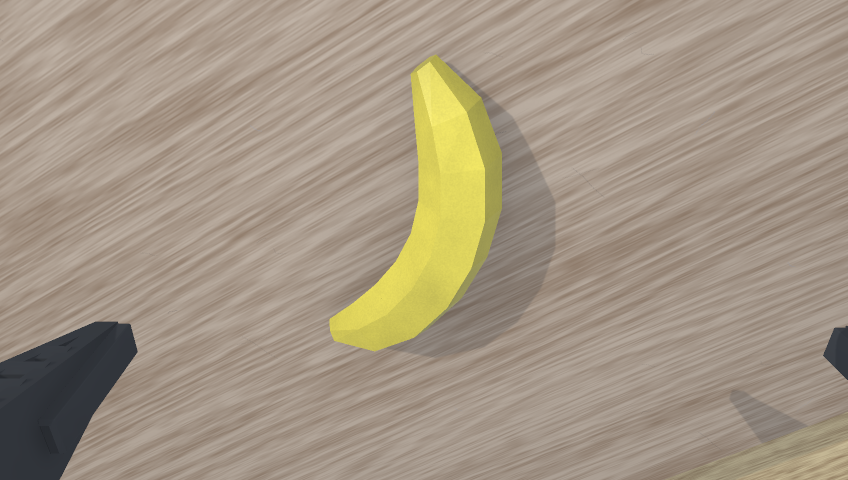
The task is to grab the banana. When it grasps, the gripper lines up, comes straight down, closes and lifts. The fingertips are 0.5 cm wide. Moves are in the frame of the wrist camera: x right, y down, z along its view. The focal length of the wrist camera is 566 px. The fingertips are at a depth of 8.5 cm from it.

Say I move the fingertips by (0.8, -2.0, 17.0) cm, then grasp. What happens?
It's held firmly, and lifts cleanly.
